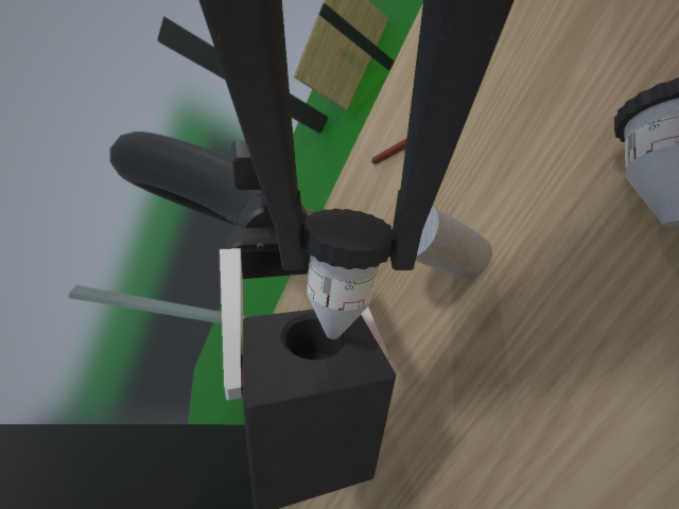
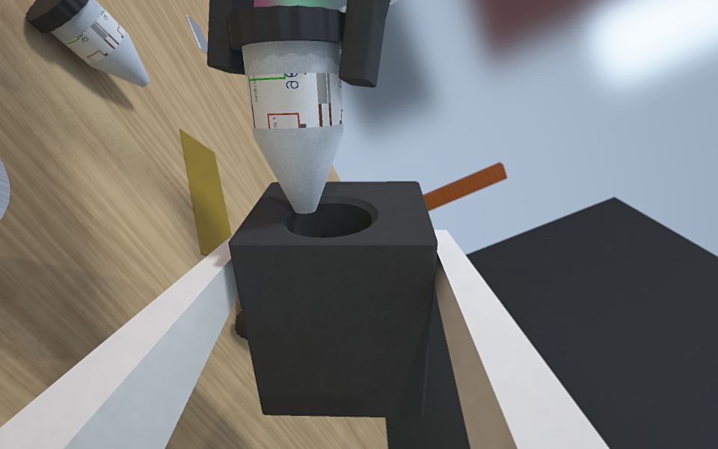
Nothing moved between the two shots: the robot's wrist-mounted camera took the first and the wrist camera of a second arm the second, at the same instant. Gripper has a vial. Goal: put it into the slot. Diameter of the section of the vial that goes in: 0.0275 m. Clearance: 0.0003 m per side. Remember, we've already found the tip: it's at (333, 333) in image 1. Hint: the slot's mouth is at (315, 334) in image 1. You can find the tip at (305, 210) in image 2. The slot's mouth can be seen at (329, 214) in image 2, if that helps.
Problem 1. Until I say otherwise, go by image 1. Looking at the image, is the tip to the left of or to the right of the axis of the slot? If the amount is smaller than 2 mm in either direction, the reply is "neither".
Right
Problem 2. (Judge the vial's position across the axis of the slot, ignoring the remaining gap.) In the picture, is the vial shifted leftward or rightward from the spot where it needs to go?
It's shifted rightward.
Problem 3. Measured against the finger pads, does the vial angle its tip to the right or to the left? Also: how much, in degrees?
Left, 7 degrees
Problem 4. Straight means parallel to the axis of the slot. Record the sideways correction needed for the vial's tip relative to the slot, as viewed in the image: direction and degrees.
Right, 3°
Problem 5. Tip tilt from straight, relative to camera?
6° away from the camera.
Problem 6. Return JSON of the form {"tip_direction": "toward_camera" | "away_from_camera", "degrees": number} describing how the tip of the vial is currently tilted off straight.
{"tip_direction": "away_from_camera", "degrees": 6}
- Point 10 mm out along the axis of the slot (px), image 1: (316, 316)
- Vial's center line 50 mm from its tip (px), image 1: (347, 240)
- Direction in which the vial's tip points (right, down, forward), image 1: [-0.12, 0.85, 0.52]
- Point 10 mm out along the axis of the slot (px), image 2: (327, 185)
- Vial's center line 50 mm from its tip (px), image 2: (291, 42)
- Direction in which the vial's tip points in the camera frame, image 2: [0.03, 0.94, 0.33]
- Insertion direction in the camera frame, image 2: [0.02, 0.90, 0.44]
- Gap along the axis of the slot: 0.5 mm
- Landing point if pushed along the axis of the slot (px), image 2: (305, 211)
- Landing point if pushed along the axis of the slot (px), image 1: (332, 334)
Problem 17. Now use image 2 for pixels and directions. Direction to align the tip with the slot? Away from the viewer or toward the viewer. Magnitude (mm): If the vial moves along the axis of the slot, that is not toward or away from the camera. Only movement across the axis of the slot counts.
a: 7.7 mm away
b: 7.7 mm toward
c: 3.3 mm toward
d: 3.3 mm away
c
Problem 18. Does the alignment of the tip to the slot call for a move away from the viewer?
No
